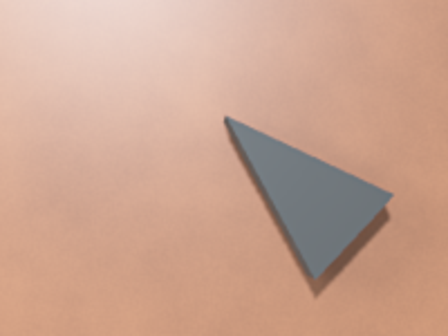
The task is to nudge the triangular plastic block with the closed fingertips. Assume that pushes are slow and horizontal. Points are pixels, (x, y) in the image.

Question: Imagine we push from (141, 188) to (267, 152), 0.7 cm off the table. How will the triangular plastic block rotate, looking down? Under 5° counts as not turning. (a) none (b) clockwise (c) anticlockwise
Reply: b
